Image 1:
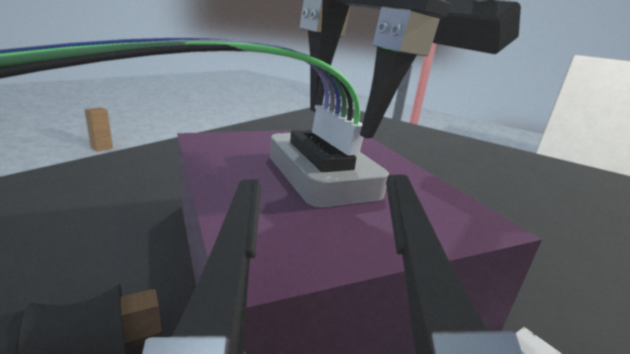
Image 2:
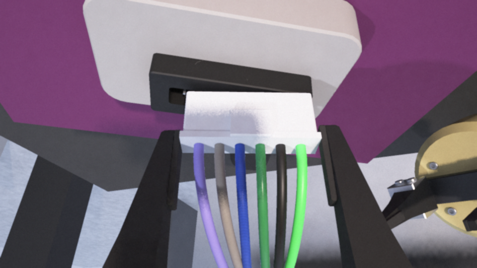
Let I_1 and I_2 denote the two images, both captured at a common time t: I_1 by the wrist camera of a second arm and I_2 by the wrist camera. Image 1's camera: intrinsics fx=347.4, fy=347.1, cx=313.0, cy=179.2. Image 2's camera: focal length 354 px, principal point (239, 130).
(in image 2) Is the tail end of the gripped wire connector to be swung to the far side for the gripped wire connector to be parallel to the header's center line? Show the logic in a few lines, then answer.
Leading end at (248, 100)
10 mm back along its center line: (249, 125)
If it were straight, that would be at (247, 126)
The difference has a component of 1.1 px to the near side
At about 1.7 px/mm, that's 1.1 / 1.7 = 0.6 mm
Its tail end leans asin(0.6 / 10) = 3° that way, so its leading end points to the far side
Answer: Yes
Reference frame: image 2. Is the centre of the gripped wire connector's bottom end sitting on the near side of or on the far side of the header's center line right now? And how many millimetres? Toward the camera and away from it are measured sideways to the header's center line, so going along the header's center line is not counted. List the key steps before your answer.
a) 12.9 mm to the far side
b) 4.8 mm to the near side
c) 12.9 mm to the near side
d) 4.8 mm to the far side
Image 2: leading end at (248, 100), header at (228, 103)
Image 1: leading end at (334, 142), header at (321, 142)
Let g be the gap along the axis, d the offset away from image 2's camera, and s the offset to the right in image 2
s ≈ 6.5 mm
In image 2 it looks -1.5 mm out along the axis: 0.82 g + 0.57 d - 0.02 s = -1.5
In image 1 it looks 0.8 mm out along the axis: 0.95 g - 0.18 d - 0.25 s = 0.8
Solving: g = 1.6 mm, d = -4.8 mm
Answer: b
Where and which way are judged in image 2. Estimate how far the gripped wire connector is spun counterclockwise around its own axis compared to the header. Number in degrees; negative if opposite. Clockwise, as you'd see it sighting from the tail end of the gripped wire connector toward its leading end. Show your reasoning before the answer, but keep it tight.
Across its leading end, its midline runs from (187, 99) to (308, 101)
Matched to the header, that would run from (187, 93) to (306, 106)
So it's rolled about 8° counterclockwise
Answer: 8
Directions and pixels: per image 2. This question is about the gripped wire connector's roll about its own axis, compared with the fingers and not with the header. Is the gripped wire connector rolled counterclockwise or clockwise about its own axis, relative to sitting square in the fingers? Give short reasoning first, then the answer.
Across its leading end, its midline runs from (187, 99) to (308, 101)
Square in the fingers, that would run from (188, 102) to (309, 98)
So it's rolled about 4° clockwise
Answer: Clockwise
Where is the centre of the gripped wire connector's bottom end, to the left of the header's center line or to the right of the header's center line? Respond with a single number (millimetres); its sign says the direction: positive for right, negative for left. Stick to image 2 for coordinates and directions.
6.5
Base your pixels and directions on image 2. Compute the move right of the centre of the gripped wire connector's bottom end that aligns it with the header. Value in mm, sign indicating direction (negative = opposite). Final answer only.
-6.5
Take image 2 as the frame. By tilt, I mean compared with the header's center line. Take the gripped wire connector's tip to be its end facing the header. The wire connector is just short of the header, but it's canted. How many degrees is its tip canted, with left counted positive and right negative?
+3°
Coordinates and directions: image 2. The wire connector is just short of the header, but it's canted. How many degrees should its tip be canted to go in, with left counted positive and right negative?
-3°
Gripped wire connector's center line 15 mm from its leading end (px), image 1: (339, 118)
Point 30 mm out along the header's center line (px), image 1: (327, 93)
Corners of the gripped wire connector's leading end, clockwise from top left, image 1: (311, 131), (322, 131), (359, 155), (347, 155)
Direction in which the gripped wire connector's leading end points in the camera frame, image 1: [-0.18, 0.89, 0.41]
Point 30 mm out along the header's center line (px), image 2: (223, 187)
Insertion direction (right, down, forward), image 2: [0.04, -0.86, 0.51]
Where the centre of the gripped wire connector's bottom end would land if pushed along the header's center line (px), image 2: (248, 96)
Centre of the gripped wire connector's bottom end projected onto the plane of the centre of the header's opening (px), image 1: (333, 145)
